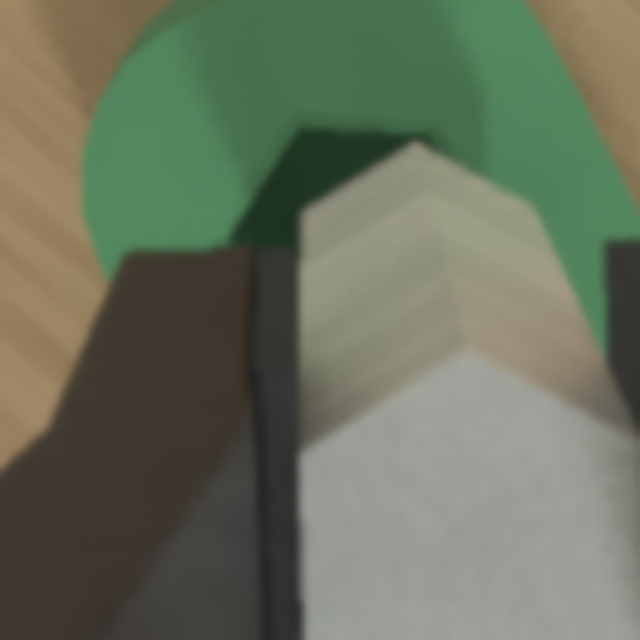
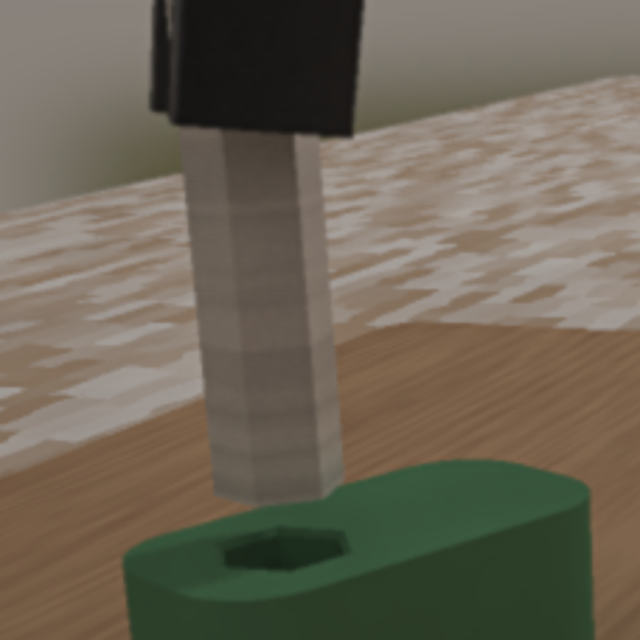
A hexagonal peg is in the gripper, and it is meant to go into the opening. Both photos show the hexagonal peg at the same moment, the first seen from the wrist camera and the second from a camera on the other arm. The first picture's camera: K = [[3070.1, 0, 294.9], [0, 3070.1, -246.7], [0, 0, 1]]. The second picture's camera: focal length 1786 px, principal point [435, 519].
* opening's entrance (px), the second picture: [282, 548]

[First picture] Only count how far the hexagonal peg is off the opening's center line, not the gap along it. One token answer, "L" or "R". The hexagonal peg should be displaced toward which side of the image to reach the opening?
L

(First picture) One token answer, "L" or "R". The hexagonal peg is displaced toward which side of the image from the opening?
R
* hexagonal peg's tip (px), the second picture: [279, 487]
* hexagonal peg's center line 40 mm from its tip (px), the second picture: [253, 180]
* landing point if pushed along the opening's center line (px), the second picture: [284, 539]
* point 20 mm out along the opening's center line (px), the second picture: [270, 399]
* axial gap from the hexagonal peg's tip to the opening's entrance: 7 mm
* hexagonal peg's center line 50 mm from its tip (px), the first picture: [457, 465]
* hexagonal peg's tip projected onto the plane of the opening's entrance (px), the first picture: [415, 256]
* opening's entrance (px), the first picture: [358, 246]
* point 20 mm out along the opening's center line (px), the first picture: [363, 303]
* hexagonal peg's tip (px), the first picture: [419, 275]

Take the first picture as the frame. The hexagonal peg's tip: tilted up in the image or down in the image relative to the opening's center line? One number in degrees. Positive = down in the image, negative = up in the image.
0

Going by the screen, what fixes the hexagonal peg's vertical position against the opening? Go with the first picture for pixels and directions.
Bring it higher

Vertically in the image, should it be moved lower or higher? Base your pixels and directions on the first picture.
Higher
